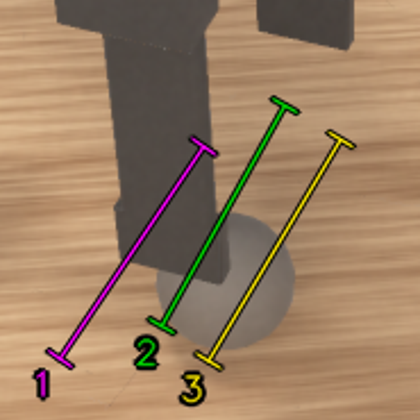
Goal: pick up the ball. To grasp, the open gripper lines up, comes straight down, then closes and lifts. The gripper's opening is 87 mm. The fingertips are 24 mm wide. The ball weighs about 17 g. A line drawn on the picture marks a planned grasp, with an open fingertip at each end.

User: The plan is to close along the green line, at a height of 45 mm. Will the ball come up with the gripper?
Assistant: No
